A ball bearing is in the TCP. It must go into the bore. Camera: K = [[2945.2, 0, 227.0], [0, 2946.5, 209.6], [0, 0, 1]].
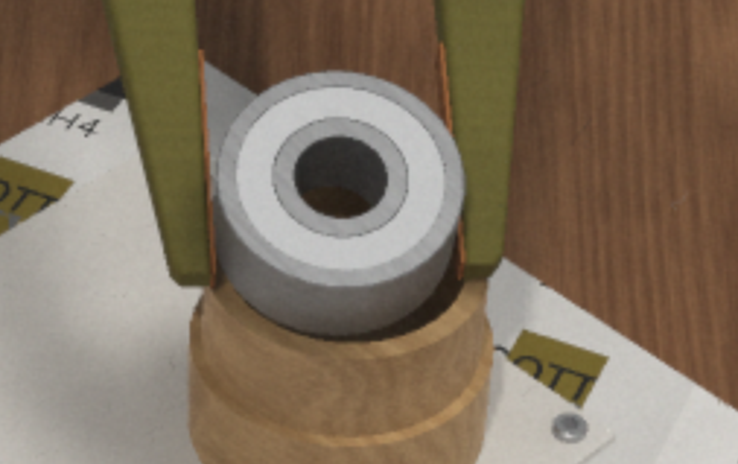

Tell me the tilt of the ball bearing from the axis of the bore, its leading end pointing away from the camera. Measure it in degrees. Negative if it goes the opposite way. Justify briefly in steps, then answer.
Leading end at (332, 226)
10 mm back along its center line: (337, 195)
If it were straight, that would be at (335, 177)
The difference has a component of 14.7 px nearer to the camera
At about 4.24 px/mm, that's 14.7 / 4.24 = 3.5 mm
Its rear end leans asin(3.5 / 10) = 20° that way, so its leading end points further from the camera
Final answer: 20
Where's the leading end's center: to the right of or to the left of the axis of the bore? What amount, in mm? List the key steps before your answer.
Leading end at (332, 226), bore at (346, 260)
Gap along the axis ≈ 7.2 mm
Pushed straight in, it lands at (330, 260)
Its miss has a component of 15.7 px to the left
Scale that way ≈ 6.38 px/mm
Offset = 15.7 / 6.38 = 2.5 mm
Final answer: Left, 2.5 mm
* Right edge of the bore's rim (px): (466, 267)
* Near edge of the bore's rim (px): (341, 342)
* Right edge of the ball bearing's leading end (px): (453, 236)
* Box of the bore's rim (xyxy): [226, 182, 466, 342]
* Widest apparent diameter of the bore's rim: 241 px
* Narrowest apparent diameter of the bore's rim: 160 px
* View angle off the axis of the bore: 48°
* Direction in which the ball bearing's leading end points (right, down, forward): [-0.05, 0.48, 0.88]
